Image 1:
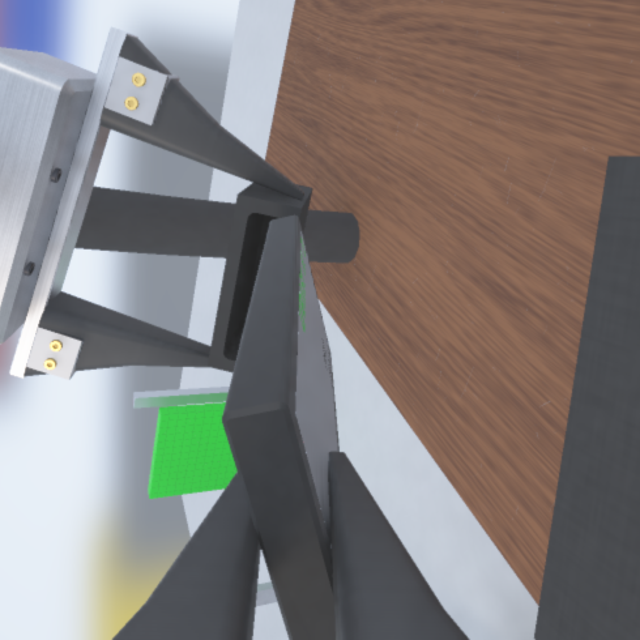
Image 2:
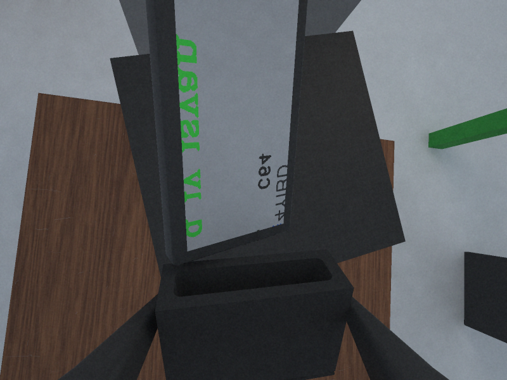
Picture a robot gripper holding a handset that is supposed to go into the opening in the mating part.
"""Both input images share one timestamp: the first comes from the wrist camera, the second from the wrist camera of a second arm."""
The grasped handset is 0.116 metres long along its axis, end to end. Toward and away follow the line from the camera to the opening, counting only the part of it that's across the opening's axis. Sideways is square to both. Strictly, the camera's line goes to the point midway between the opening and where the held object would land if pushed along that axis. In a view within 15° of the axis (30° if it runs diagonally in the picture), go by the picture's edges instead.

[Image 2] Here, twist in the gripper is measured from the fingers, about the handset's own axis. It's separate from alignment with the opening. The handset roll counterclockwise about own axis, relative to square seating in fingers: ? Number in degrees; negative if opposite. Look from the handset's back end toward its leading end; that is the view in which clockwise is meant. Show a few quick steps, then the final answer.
Across its leading end, its midline runs from (171, 260) to (282, 227)
Square in the fingers, that would run from (167, 252) to (290, 233)
So it's rolled about 14° counterclockwise
So: 14
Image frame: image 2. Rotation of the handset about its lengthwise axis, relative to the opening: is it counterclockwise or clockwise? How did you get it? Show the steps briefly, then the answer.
Across its leading end, its midline runs from (171, 260) to (282, 227)
Matched to the opening, that would run from (168, 245) to (294, 237)
So it's rolled about 24° counterclockwise
So: counterclockwise
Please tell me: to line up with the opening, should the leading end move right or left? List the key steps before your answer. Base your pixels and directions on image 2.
Leading end at (234, 241), opening at (254, 275)
Gap along the axis ≈ 3.4 mm
Pushed straight in, it lands at (234, 248)
Its miss has a component of 20.9 px left
Scale that way ≈ 2.54 px/mm
Offset = 20.9 / 2.54 = 8.2 mm
So: right
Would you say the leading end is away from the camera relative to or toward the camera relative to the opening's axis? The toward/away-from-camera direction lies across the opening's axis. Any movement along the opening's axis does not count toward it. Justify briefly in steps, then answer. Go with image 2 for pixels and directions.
Image 2: leading end at (234, 241), opening at (254, 275)
Image 1: leading end at (301, 290), opening at (252, 291)
Let g be the gap along the axis, d the offset away from image 2's camera, and s the offset to the right in image 2
s ≈ -8.2 mm
In image 2 it looks 13.0 mm out along the axis: 0.75 g + 0.66 d + 0.03 s = 13.0
In image 1 it looks 14.8 mm across the axis (right is positive): 0.99 d + 0.16 s = 14.8
Solving: g = 3.3 mm, d = 16.3 mm
So: away
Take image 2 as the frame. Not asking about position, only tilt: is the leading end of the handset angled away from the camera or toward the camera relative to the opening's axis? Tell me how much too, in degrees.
toward, 6°
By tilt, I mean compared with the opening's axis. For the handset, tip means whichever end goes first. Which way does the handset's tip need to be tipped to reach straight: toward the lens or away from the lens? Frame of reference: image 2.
Away from the lens, by 6°.
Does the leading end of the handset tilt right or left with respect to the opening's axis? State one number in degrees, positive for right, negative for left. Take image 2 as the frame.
0
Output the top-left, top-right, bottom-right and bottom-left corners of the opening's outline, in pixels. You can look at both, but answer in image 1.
(248, 211), (284, 219), (255, 365), (222, 358)
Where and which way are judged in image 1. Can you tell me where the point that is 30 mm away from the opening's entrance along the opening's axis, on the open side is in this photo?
(234, 322)
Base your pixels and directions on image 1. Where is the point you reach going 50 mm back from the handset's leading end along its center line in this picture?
(300, 357)
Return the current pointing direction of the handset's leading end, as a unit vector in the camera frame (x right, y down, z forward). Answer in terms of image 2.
[-0.03, 0.95, 0.32]
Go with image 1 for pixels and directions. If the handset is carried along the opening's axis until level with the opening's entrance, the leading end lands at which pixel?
(302, 287)
